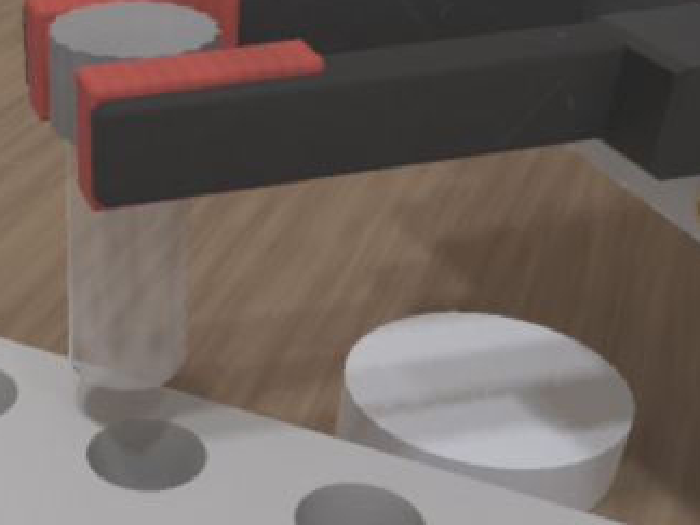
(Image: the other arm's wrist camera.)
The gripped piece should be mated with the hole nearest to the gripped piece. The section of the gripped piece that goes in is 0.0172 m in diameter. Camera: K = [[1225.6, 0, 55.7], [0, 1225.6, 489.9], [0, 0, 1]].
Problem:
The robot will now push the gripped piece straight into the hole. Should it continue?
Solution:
Not yet. Shift the gripped piece 3.4 mm right and 9.4 mm to the near side. Then push it straight in.
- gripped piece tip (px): (126, 362)
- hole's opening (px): (146, 453)
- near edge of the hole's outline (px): (146, 491)
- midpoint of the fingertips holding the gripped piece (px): (56, 97)
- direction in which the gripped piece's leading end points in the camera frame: [0.02, 0.78, 0.63]
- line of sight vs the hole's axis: 52.9°
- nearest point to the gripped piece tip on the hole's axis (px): (148, 397)
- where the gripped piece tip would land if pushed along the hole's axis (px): (125, 416)
